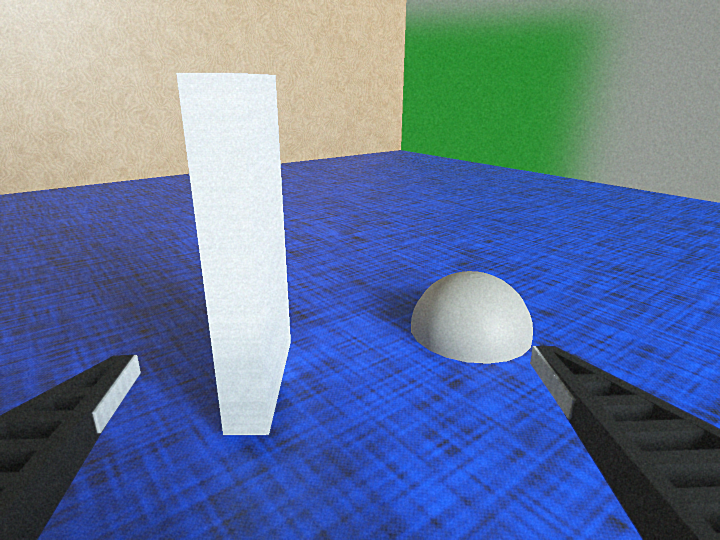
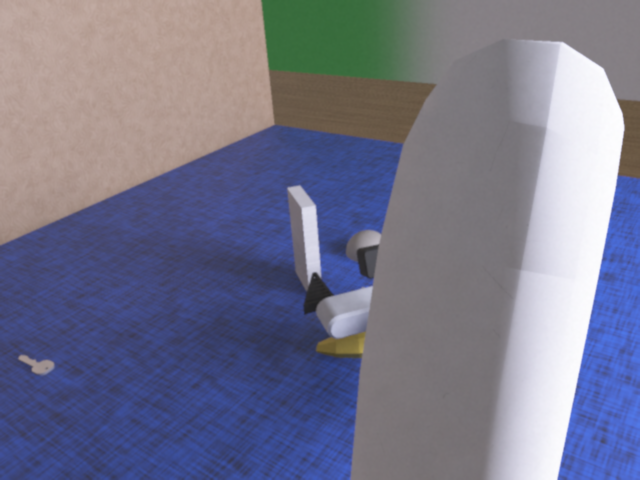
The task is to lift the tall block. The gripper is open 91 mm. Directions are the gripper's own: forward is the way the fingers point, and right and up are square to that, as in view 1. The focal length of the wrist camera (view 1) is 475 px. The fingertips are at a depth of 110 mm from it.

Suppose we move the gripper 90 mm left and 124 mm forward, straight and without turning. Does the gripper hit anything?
Yes.

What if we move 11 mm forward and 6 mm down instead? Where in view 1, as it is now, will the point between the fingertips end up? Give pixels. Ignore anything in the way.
(338, 354)

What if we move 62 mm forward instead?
(337, 262)
